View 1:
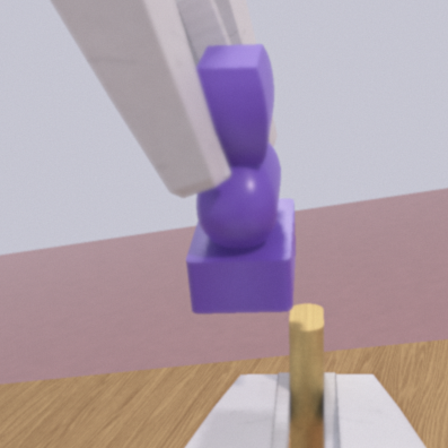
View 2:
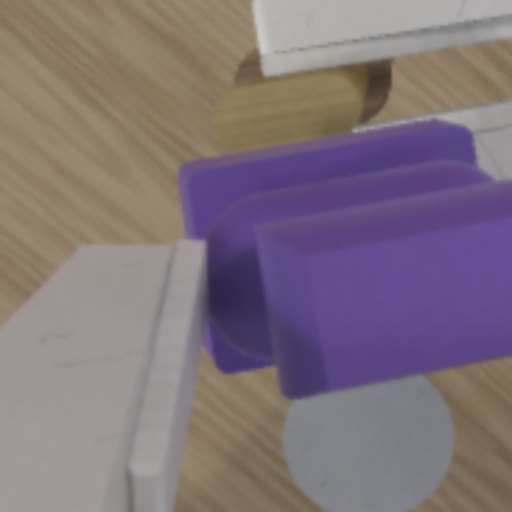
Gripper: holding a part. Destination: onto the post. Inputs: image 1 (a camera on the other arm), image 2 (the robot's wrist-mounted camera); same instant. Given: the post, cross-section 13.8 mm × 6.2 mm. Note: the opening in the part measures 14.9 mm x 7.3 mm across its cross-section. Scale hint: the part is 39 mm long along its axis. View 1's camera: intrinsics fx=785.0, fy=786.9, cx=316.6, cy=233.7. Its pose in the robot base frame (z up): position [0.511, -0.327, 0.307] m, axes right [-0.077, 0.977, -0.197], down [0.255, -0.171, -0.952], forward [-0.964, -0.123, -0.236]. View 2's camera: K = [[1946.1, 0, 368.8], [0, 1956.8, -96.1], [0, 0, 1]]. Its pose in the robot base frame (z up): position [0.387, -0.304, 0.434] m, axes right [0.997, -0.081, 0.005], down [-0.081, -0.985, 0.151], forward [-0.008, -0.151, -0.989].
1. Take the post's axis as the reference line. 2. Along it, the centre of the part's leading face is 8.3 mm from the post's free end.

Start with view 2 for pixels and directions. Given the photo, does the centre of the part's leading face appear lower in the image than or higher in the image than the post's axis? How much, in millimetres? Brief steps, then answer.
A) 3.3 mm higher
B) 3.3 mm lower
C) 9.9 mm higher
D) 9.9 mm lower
Leading end at [326, 234], post at [287, 114]
Gap along the axis ≈ 8.3 mm
Pushed straight on, it lands at [329, 222]
Its miss has a component of 108.7 px toward the bottom of the picture
Scale that way ≈ 10.97 px/mm
Offset = 108.7 / 10.97 = 9.9 mm
Final answer: D
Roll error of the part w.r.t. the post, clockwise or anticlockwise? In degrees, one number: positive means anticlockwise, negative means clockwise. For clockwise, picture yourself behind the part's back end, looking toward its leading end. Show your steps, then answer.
Across its leading end, its midline runs from [311, 139] to [340, 329]
Matched to the post, that would run from [311, 139] to [341, 329]
So it's rolled about 0°
Final answer: 0
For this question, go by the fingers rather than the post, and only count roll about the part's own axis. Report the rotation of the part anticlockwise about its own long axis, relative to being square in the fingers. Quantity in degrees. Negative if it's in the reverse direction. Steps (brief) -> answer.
Across its leading end, its midline runs from [311, 139] to [340, 329]
Square in the fingers, that would run from [326, 137] to [326, 330]
So it's rolled about 9° anticlockwise
Final answer: 9
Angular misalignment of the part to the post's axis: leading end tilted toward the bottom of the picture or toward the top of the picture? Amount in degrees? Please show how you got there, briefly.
Leading end at [326, 234]
30 mm back along its center line: [395, 282]
If it were straight, that would be at [312, 285]
The difference has a component of 2.6 px toward the top of the picture
At about 13.98 px/mm, that's 2.6 / 13.98 = 0.2 mm
Its back end leans asin(0.2 / 30) = 0° that way
Final answer: 0°
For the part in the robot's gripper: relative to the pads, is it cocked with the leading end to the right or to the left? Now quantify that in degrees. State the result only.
Left, 12°
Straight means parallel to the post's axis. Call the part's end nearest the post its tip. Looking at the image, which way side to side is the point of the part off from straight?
Left
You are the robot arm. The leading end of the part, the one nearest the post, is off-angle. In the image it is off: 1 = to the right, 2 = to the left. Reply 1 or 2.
2
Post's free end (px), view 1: [306, 316]
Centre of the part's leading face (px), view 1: [247, 277]
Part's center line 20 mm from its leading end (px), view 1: [239, 172]
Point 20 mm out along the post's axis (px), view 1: [305, 210]
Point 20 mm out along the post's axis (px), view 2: [274, 129]
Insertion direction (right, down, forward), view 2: [0.01, 0.04, 1.00]
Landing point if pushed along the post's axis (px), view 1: [248, 321]
